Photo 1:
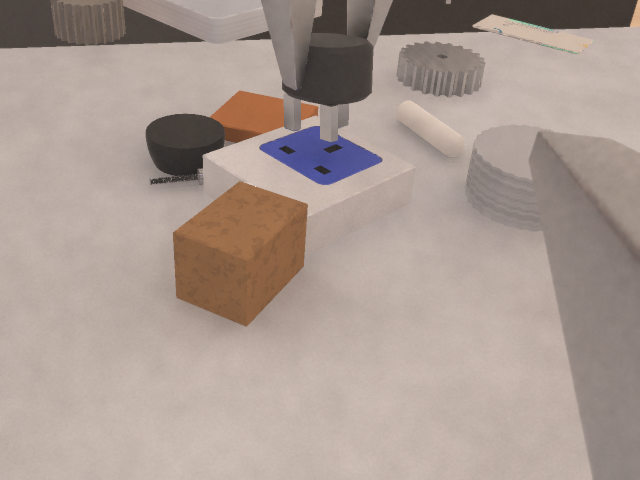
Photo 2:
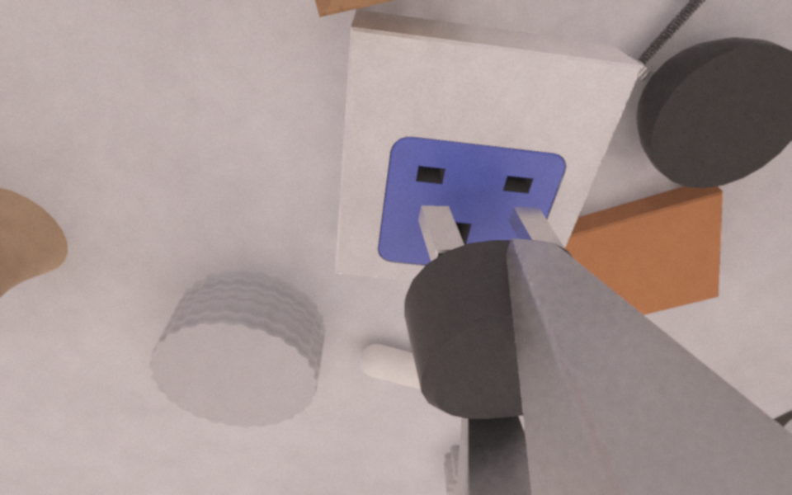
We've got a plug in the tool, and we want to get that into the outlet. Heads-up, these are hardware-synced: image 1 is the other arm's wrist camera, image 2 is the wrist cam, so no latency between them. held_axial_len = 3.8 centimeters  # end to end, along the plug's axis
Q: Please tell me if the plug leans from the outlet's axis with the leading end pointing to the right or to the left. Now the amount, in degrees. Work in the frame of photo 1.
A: 4 degrees right

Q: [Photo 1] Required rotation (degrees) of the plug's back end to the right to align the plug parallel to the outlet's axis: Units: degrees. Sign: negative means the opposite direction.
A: 4

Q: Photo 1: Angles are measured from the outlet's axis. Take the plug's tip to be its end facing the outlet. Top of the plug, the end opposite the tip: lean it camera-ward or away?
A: Camera-ward

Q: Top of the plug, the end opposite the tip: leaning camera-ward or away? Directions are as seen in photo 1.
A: Away

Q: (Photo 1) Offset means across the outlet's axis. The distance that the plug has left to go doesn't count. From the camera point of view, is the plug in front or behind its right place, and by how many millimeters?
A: Behind, 1.7 mm

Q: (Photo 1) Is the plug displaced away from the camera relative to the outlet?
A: Yes

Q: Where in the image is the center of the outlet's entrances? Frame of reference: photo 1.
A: (320, 153)

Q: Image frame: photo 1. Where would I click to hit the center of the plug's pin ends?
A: (326, 130)

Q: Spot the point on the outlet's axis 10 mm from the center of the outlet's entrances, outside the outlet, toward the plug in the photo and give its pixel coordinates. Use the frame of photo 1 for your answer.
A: (322, 132)

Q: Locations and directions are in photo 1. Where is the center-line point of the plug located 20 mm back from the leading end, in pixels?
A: (326, 83)

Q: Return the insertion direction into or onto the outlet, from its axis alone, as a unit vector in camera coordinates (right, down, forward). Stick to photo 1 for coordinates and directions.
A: [-0.07, 0.82, 0.56]

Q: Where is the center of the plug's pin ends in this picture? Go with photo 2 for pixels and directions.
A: (469, 243)

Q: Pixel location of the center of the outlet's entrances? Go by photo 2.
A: (466, 212)

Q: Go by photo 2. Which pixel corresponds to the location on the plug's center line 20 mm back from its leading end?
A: (494, 305)

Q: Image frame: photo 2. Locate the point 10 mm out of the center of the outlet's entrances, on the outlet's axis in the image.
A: (471, 234)

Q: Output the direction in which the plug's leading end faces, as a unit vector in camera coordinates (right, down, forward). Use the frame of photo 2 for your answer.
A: [-0.16, -0.66, 0.74]

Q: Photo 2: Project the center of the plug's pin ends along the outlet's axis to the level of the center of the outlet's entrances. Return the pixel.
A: (464, 219)

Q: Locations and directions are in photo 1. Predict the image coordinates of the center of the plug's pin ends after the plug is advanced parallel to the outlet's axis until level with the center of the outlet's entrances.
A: (324, 151)

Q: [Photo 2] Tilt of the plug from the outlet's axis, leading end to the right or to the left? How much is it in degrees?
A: 7 degrees left

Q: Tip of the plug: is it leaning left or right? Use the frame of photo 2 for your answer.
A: Left.

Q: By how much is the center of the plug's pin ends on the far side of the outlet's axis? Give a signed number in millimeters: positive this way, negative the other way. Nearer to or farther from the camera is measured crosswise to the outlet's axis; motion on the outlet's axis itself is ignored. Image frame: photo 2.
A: 2.2

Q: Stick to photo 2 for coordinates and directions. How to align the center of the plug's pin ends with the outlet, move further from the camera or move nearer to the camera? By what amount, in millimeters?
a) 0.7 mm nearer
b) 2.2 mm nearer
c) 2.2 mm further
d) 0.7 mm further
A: b
